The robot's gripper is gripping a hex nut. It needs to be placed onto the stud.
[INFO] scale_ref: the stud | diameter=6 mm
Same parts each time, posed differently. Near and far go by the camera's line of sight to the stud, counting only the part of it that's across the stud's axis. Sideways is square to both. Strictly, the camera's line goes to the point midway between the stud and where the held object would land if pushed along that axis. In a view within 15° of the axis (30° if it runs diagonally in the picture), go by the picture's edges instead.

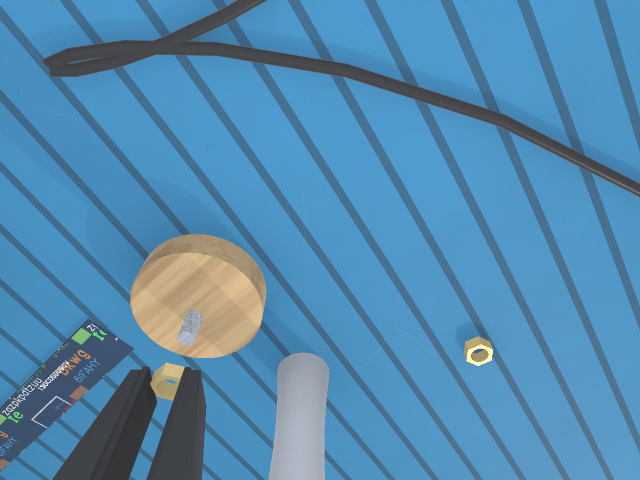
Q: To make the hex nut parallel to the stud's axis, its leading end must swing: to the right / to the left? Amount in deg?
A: 0°

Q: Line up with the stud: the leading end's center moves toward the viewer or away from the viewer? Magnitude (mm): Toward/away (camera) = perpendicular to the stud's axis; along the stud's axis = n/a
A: 0.0 mm

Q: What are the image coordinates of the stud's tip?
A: (186, 339)

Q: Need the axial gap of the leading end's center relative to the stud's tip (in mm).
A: 16.1

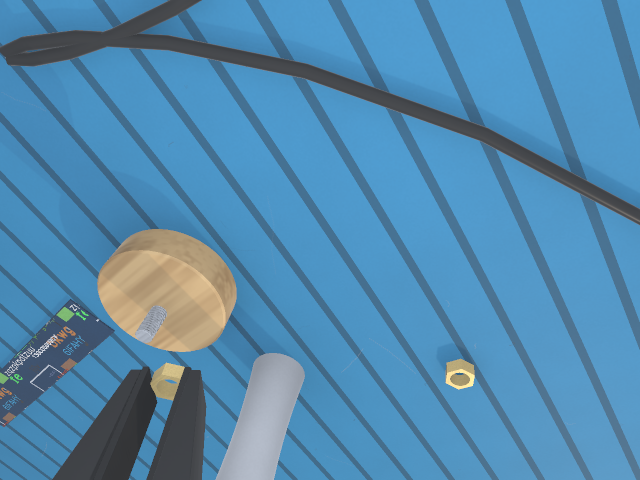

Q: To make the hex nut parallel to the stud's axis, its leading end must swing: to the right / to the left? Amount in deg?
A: 5° right

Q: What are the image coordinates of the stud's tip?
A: (143, 336)

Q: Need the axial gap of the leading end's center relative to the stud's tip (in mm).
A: 13.2

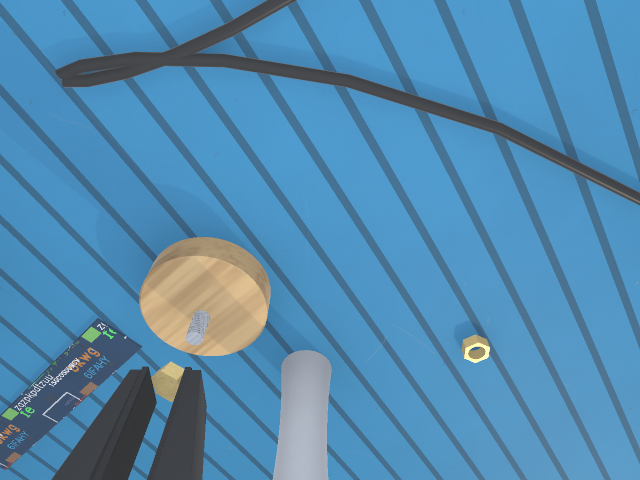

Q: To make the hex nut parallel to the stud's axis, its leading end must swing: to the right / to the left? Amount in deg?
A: 21° left

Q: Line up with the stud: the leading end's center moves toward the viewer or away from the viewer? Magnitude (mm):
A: 4.0 mm away

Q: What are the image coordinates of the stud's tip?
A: (194, 339)

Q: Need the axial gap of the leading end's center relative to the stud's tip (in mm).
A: 21.3

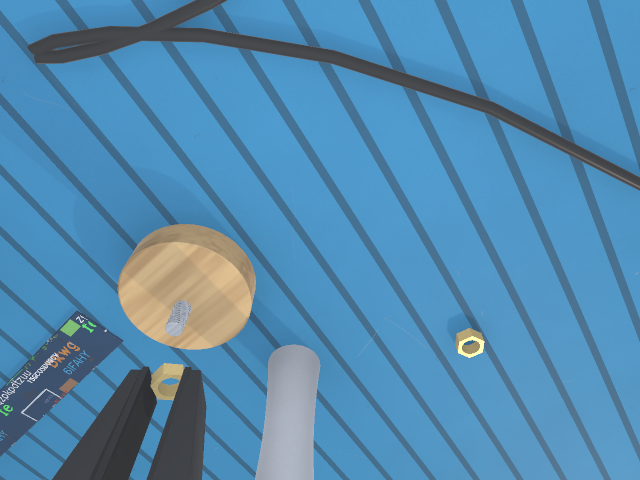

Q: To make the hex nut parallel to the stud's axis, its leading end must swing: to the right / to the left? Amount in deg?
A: 11° right

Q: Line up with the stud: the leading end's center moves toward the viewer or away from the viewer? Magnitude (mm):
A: 2.2 mm toward

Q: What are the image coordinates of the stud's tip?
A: (173, 329)

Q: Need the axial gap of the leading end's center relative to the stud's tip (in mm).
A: 16.8

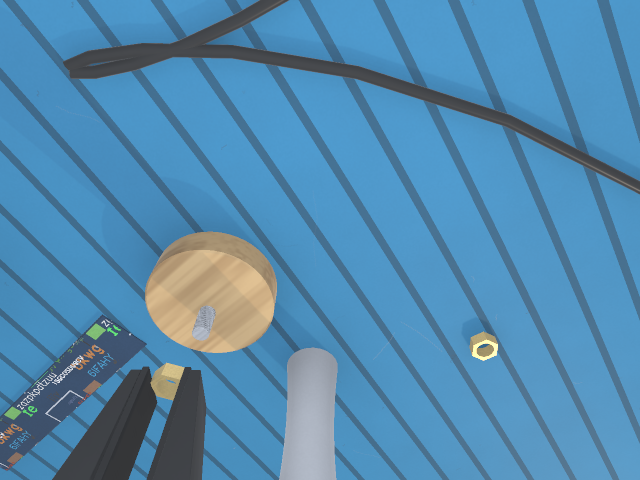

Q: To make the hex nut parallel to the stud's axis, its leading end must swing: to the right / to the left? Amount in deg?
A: 3° left

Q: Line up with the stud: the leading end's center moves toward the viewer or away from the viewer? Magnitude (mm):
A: 0.3 mm away

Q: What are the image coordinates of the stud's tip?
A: (200, 334)

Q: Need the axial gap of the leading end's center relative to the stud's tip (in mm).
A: 20.6

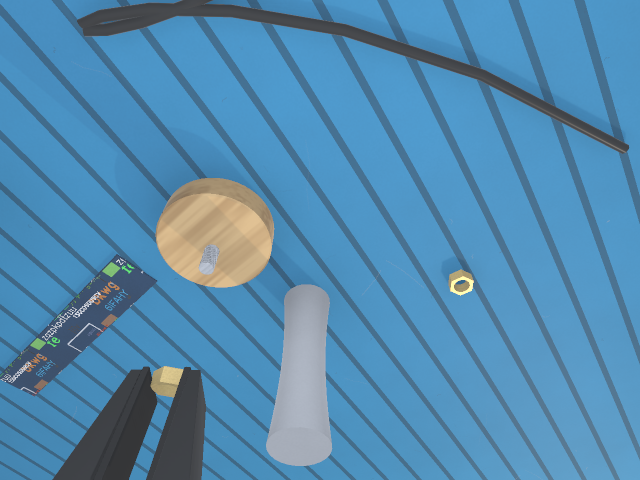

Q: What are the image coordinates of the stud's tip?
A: (206, 269)

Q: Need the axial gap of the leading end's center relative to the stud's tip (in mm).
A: 50.9

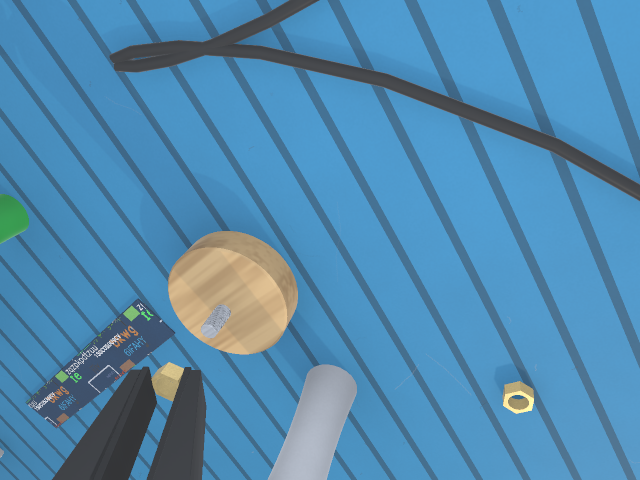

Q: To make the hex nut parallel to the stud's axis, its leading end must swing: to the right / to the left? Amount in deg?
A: 0°

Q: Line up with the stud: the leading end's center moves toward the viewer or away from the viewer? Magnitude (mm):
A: 0.3 mm away

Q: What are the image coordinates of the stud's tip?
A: (208, 331)

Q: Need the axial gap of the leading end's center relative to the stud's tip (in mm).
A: 21.9

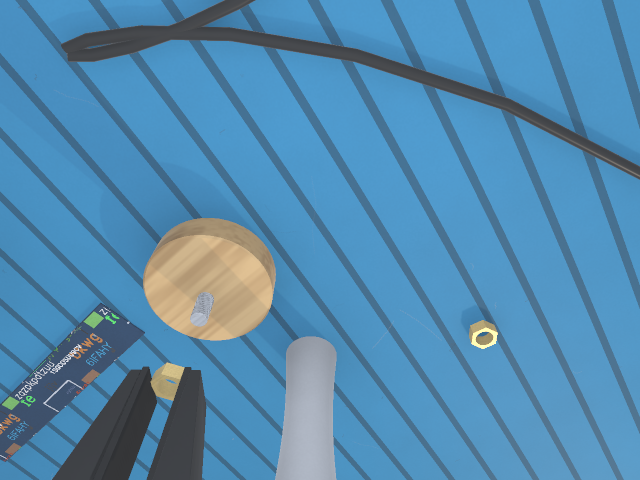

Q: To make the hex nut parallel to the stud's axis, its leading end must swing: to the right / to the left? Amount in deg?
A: 4° left

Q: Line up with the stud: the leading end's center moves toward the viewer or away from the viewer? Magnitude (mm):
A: 3.9 mm toward

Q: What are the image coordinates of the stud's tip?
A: (198, 320)

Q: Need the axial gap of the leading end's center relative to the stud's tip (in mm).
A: 22.5
